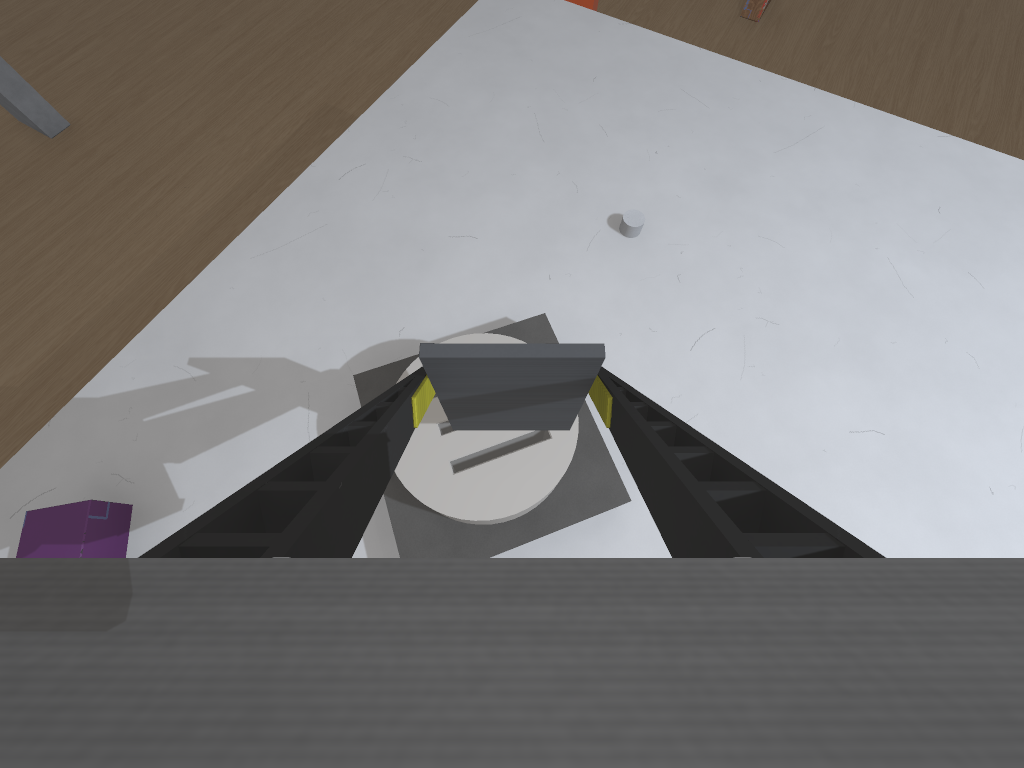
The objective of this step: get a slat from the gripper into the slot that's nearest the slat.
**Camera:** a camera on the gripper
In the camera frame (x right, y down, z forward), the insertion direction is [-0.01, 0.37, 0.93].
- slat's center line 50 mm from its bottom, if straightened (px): [512, 385]
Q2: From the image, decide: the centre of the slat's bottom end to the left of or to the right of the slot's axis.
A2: right
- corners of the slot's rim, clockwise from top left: [449, 461], [546, 426], [551, 437], [453, 473]
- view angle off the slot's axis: 13°
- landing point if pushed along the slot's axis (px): [511, 444]
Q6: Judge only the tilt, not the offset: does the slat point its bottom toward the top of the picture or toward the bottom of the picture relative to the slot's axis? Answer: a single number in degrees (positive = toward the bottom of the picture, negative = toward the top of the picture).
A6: 0
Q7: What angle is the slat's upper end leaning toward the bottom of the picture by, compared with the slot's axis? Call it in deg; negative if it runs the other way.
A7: 0
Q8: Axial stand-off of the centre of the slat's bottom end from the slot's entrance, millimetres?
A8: Can't tell exactly from nearly end-on: probably 16 to 40 mm. A look from the side would help.
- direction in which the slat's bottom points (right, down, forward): [0.00, 0.36, 0.93]
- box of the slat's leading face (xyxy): [453, 421, 569, 430]
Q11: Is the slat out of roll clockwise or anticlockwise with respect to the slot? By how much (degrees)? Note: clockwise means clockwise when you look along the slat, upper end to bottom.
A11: clockwise, 20°
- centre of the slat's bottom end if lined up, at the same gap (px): [499, 431]
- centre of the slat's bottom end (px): [511, 425]
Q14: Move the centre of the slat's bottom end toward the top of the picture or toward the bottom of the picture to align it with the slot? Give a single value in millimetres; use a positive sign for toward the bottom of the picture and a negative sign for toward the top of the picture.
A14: 3
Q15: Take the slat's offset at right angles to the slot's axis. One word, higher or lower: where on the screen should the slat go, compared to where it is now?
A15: lower
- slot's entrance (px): [500, 449]
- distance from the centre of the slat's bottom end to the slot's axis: 6 mm
